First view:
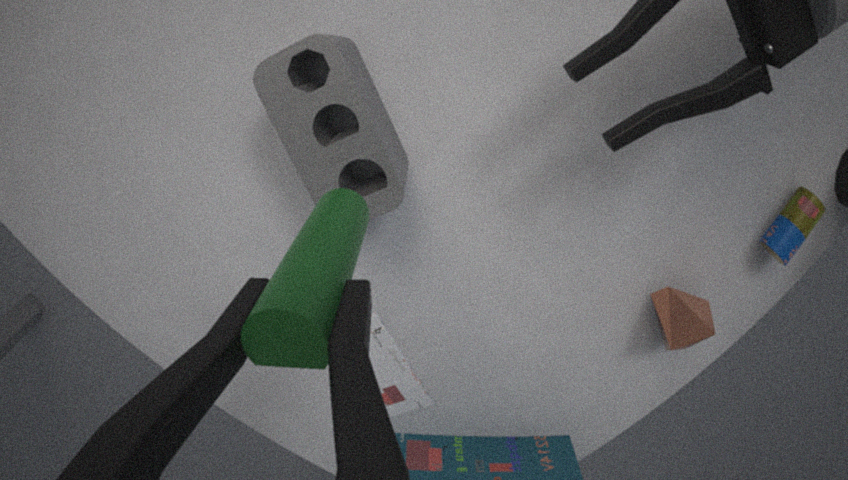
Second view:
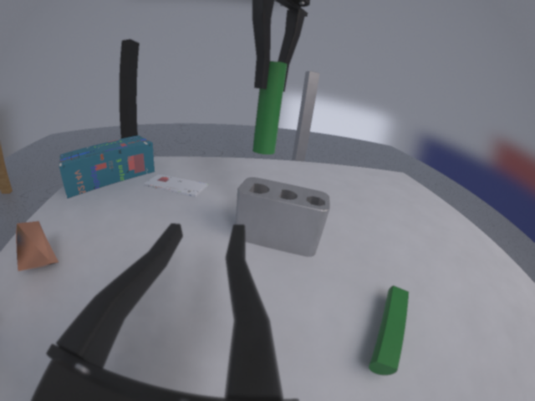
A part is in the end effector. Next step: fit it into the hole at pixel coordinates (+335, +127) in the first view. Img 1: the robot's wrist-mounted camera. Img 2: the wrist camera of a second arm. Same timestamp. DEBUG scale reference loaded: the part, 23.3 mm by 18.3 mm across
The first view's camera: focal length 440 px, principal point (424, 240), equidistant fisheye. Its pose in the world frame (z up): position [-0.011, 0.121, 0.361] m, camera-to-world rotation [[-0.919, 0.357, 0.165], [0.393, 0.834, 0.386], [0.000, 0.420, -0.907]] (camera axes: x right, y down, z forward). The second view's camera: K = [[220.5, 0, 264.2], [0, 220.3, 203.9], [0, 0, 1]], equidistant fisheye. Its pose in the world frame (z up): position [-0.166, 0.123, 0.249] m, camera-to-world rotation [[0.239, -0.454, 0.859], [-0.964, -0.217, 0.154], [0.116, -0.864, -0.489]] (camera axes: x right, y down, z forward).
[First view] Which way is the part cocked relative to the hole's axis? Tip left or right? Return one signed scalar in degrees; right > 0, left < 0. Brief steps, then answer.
Tip at (342, 214)
50 mm back along its center line: (317, 270)
If it were straight, that would be at (317, 270)
The difference has a component of 0.0 px right
At about 2.97 px/mm, that's 0.0 / 2.97 = 0.0 mm
Its tail end leans asin(0.0 / 50) = 0° that way
Answer: 0
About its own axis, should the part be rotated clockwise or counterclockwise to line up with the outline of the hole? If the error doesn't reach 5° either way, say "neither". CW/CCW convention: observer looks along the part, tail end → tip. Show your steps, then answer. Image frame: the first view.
Across its tip, its midline runs from (316, 214) to (369, 213)
Matched to the hole, that would run from (319, 224) to (366, 203)
So it's rolled about 23° clockwise
Answer: Counterclockwise
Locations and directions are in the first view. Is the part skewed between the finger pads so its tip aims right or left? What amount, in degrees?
0°
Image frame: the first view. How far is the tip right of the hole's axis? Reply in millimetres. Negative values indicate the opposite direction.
8.9
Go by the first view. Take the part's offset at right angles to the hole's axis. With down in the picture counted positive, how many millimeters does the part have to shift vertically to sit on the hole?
-30.1 mm
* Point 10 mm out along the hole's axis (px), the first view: (331, 131)
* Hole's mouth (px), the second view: (286, 194)
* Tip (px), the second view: (263, 151)
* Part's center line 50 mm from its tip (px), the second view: (269, 102)
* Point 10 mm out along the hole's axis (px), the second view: (288, 185)
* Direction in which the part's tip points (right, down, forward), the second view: [-0.12, 0.86, 0.49]
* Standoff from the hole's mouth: 40.7 mm
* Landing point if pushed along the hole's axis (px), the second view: (259, 187)
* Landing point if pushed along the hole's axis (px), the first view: (356, 184)
